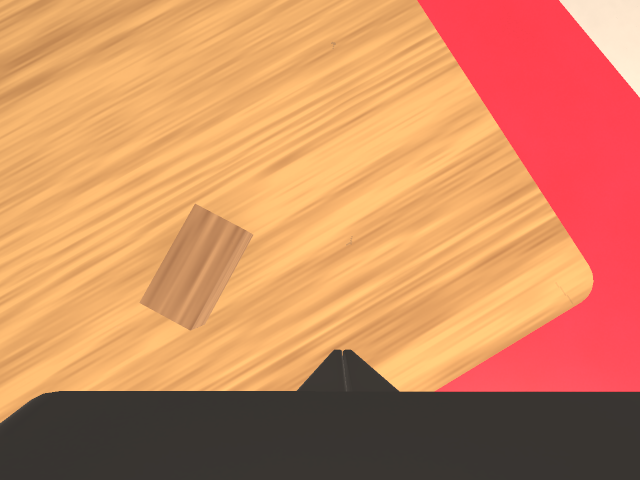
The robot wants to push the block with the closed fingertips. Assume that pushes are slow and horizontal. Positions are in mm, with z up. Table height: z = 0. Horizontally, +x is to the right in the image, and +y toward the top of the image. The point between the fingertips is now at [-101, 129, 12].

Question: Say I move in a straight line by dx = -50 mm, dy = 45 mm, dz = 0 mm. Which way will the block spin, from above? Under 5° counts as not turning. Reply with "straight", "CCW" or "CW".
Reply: CCW
